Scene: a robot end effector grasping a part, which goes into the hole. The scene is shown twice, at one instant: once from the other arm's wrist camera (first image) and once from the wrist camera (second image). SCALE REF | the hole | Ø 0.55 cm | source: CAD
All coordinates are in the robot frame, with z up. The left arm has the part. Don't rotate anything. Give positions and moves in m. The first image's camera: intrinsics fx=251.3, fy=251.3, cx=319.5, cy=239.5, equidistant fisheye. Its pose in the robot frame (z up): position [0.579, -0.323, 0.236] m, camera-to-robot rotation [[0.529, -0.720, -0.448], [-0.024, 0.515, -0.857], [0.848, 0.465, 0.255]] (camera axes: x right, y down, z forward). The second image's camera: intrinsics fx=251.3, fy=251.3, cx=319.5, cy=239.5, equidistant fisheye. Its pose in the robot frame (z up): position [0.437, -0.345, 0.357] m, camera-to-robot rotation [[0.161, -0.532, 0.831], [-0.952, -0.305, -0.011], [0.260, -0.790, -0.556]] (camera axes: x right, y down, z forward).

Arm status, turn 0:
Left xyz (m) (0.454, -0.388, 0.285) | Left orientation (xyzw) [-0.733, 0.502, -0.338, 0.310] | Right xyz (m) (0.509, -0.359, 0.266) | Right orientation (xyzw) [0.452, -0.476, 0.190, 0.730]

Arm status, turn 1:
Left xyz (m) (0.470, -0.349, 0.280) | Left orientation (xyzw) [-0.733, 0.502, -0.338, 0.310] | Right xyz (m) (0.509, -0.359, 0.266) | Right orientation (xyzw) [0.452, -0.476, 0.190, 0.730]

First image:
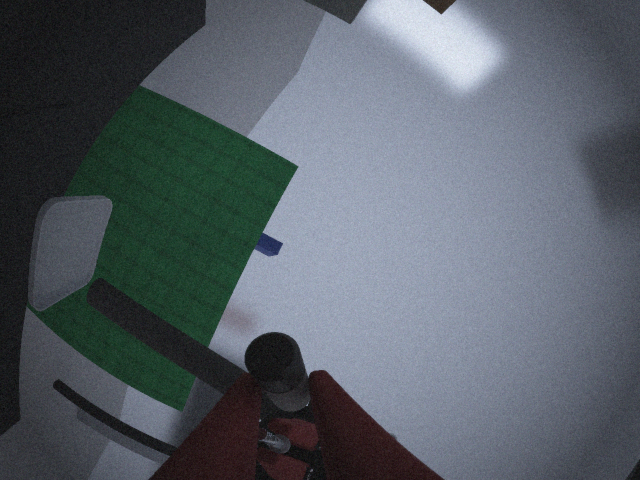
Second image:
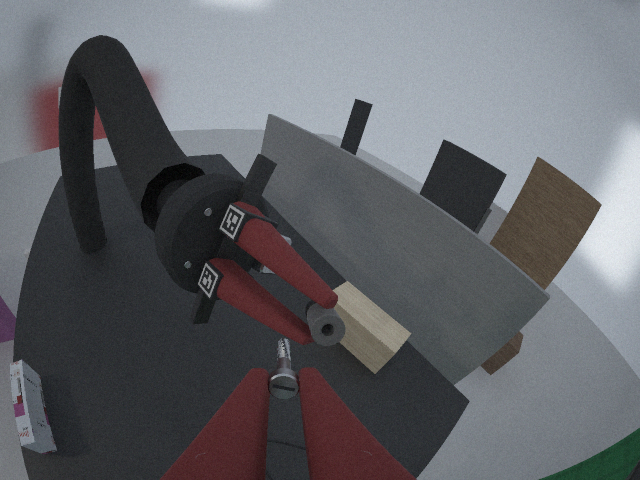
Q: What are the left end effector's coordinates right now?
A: (0.470, -0.349, 0.280)

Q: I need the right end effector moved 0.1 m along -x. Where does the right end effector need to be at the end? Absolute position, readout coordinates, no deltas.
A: (0.409, -0.359, 0.266)

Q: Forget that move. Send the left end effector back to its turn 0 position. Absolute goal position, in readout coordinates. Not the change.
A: (0.454, -0.388, 0.285)

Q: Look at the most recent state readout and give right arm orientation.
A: [0.452, -0.476, 0.190, 0.730]
